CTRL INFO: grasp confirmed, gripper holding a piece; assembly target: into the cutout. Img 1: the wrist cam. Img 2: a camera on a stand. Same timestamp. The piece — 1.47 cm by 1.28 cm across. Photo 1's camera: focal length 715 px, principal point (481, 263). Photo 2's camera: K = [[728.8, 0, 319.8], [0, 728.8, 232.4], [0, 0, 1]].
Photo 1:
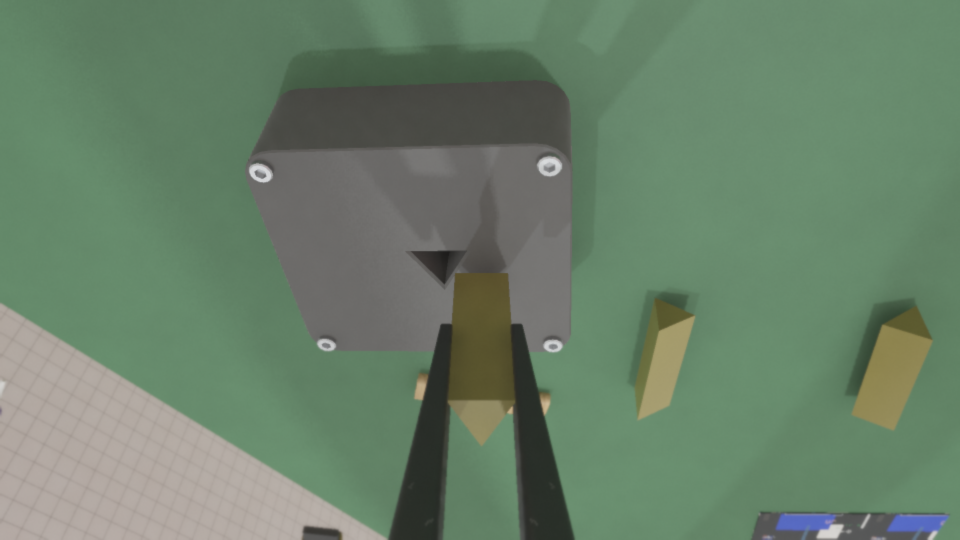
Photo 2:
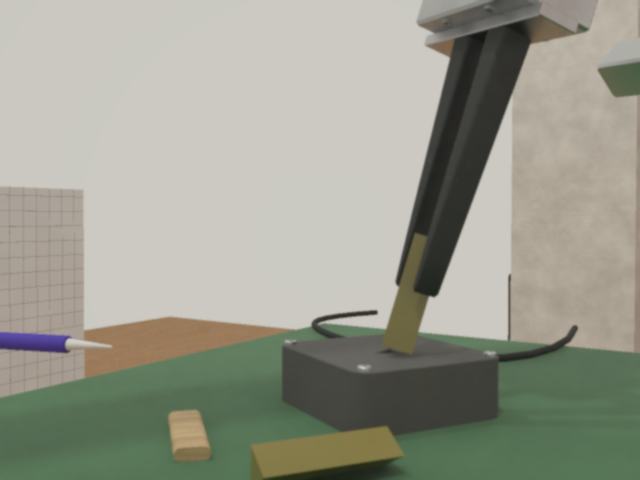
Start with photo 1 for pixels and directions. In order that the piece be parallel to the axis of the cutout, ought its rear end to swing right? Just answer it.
no
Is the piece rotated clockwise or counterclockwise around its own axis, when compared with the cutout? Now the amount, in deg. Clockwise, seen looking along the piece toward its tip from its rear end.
4 degrees clockwise
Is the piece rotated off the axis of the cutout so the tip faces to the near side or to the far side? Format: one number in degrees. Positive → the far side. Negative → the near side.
17
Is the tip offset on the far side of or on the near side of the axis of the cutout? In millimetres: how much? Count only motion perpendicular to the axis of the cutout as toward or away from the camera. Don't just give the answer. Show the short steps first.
Photo 1: tip at (481, 286), cutout at (440, 264)
Photo 2: tip at (396, 348), cutout at (391, 351)
Let g be the gap along the axis, d the offset away from photo 1's camera, and s the offset to the right in photo 1
s ≈ 12.2 mm
In photo 1 it looks 4.3 mm out along the axis: 0.72 g + 0.69 d - 0.03 s = 4.3
In photo 2 it looks 1.4 mm out along the axis: 0.98 g - 0.07 d - 0.17 s = 1.4
Solving: g = 3.7 mm, d = 2.9 mm
Final answer: 2.9 mm to the far side
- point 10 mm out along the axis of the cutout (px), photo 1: (436, 290)
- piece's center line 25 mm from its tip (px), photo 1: (481, 337)
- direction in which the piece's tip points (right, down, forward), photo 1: [0.00, -0.48, 0.87]
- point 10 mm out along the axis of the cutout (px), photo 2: (391, 330)
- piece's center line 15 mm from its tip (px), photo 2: (405, 317)
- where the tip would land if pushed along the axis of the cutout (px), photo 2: (396, 356)
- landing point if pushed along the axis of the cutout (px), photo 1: (482, 276)
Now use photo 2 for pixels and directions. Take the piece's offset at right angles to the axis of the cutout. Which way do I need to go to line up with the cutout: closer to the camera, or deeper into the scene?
Deeper into the scene.
